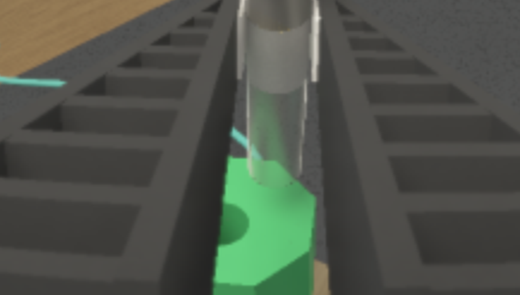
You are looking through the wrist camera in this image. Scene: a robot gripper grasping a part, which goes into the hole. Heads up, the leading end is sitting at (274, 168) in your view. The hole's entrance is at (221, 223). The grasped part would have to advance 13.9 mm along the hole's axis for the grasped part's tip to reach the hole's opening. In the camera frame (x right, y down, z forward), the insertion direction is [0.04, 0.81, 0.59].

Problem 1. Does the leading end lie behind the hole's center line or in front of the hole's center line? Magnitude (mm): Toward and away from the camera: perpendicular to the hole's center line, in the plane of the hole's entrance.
Behind, 4 mm
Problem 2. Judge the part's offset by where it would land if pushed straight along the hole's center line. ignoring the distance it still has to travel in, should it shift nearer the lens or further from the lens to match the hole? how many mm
nearer the lens, 4 mm
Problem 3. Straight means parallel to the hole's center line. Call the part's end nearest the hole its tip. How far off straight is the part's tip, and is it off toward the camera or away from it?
8.6°, away from the camera
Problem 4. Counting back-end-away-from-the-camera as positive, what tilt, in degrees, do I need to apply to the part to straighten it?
8.6 degrees
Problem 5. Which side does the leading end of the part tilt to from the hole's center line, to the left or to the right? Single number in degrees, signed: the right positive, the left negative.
-1.5
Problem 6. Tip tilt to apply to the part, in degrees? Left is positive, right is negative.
-1.5°
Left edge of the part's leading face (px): (251, 169)
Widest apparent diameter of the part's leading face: 48 px
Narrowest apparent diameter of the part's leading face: 39 px
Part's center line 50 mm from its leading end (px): (278, 22)
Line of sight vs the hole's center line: 38.1 deg
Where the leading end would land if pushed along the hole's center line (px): (276, 205)
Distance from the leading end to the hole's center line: 14 mm
